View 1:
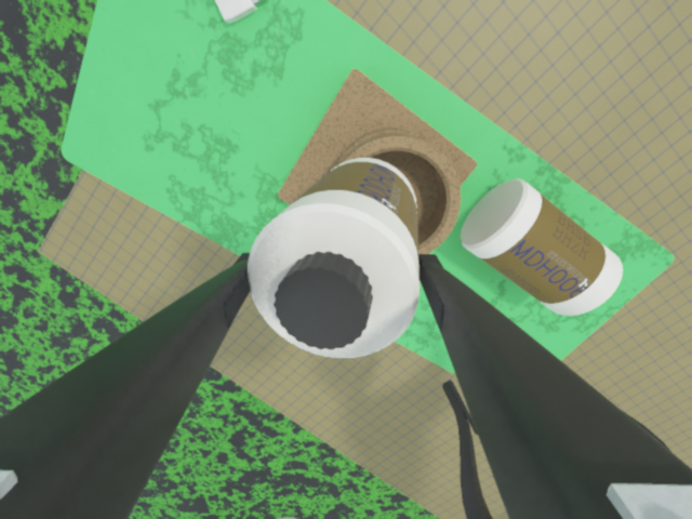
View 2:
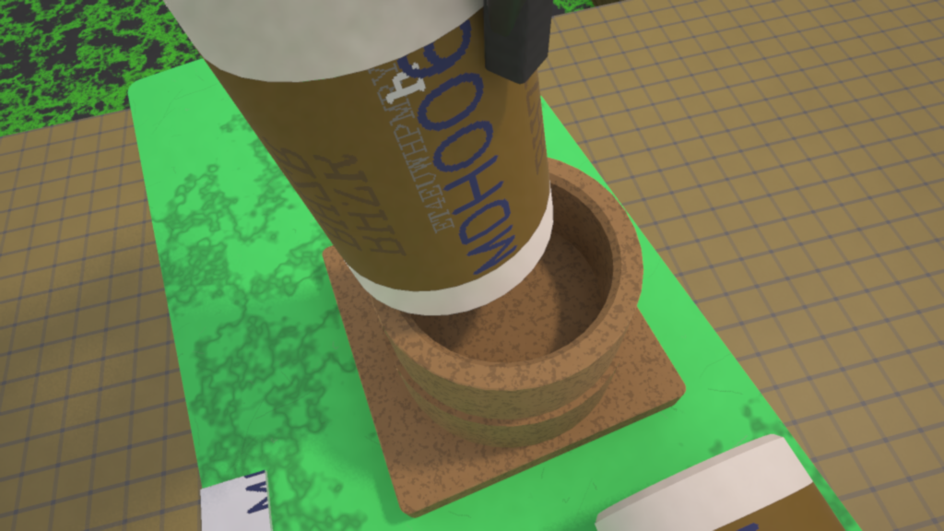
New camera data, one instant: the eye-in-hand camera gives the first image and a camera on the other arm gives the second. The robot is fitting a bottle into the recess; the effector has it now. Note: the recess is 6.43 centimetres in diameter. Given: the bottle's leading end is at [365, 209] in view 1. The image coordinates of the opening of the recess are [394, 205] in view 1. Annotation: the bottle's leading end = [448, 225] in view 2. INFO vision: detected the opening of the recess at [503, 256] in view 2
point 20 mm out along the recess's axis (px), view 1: [397, 214]
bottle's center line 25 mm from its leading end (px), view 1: [359, 222]
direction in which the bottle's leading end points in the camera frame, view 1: [0.18, -0.42, 0.89]
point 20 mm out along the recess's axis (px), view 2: [501, 217]
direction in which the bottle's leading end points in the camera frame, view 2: [0.19, 0.53, 0.83]
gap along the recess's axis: 4.2 mm
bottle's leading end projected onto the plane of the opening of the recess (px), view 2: [450, 233]
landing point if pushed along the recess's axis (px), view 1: [365, 207]
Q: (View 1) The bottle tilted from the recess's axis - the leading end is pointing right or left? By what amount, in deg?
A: 8 deg right
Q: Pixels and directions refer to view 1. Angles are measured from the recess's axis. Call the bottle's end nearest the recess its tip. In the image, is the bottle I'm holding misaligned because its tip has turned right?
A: Yes
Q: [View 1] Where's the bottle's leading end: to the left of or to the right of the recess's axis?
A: left
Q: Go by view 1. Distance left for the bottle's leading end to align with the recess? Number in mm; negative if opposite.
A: -17.9
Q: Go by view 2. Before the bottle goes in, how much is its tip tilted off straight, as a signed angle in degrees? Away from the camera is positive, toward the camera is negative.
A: -4°
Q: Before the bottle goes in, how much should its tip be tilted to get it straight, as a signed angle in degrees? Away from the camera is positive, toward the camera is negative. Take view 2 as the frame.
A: +4°
